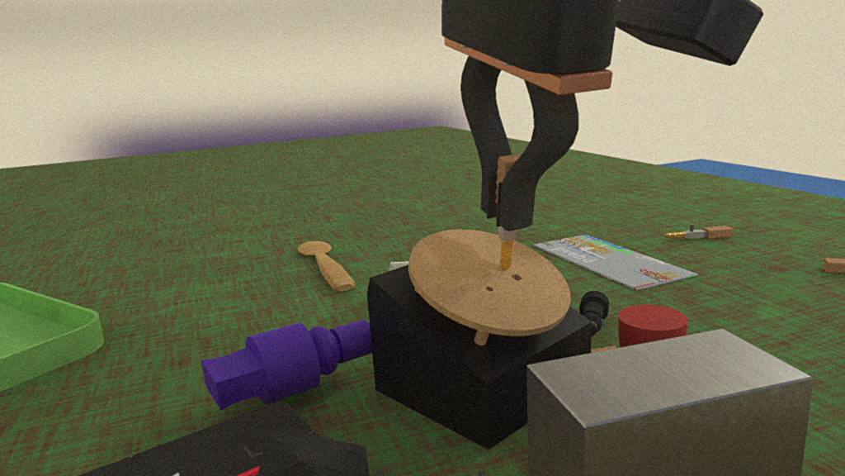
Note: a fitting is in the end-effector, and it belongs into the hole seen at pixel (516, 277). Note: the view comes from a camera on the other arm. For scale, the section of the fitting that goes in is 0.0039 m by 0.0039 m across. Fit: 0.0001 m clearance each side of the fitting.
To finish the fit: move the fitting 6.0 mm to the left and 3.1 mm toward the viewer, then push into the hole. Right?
No. That move goes the wrong way. Swing the fitting's rear end 13° to the right, pivoting on its tip. Turn it 20° anticlockwise, as seen from its rear end. Shift the fitting 6.0 mm to the right and 3.1 mm toward the viewer. Then push it straight in.

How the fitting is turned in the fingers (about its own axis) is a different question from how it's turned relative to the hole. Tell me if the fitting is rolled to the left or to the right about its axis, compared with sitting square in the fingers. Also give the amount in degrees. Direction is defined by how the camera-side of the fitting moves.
Unclear from this view: probably between 21° left and 29° right. A closer look or another angle would help.

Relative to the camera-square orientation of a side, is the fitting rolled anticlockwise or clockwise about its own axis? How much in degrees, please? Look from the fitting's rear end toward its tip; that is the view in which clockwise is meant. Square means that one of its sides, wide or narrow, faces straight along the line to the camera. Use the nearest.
Hard to tell from this view: probably between 0° and 50° anticlockwise. A closer look or another angle would help.

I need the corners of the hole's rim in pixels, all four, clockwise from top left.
(510, 276), (516, 273), (522, 278), (517, 281)

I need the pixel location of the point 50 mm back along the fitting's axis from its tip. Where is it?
(512, 165)

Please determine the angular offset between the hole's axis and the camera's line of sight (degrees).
58°

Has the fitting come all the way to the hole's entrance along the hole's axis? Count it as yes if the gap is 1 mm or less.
yes

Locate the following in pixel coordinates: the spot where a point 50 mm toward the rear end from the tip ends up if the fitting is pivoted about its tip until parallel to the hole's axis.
(538, 171)

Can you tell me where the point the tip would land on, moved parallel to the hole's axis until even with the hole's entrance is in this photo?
(505, 269)

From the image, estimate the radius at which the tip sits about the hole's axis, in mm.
6.8 mm
